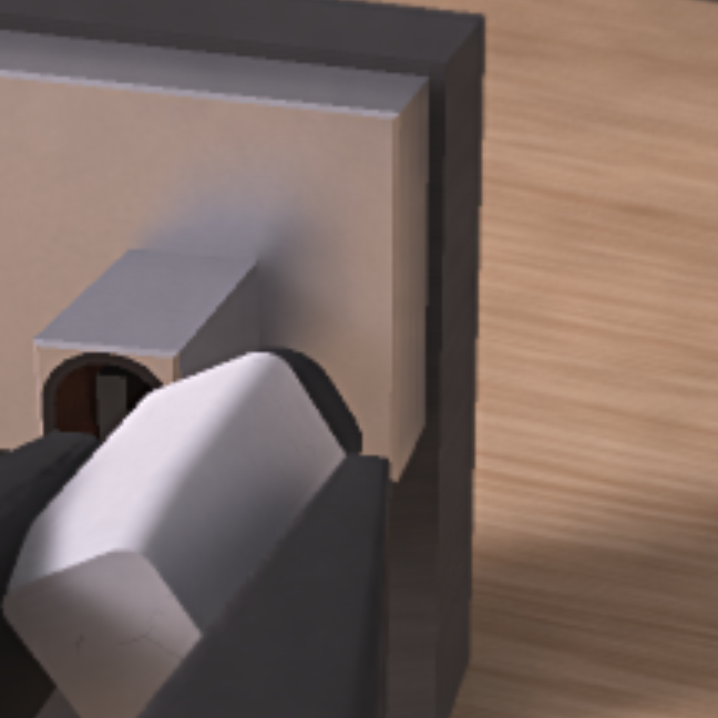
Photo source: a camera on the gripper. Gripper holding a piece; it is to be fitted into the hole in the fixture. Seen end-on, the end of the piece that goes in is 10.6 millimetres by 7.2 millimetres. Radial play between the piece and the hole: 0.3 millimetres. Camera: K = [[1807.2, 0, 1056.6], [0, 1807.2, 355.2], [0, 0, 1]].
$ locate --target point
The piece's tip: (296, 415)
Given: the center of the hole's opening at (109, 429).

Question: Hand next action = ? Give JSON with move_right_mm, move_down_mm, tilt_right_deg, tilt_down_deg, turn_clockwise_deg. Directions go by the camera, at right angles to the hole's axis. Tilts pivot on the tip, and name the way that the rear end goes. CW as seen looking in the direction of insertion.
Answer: {"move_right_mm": -20.0, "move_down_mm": 8.4, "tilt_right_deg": 2, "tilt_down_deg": -1, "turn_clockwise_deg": 29}
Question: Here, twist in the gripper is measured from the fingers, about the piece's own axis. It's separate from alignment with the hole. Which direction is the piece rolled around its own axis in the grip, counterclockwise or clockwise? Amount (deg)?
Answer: 29 degrees counterclockwise
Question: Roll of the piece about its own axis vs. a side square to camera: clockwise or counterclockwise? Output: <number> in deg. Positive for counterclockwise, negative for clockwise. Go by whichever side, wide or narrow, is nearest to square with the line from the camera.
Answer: -30
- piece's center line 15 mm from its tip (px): (218, 524)
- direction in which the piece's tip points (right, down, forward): [-0.07, -0.41, 0.91]
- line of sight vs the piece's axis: 32 degrees
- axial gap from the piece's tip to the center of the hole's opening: 17.5 mm
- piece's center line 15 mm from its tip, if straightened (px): (227, 520)
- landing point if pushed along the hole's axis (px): (359, 318)
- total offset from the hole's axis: 21.7 mm
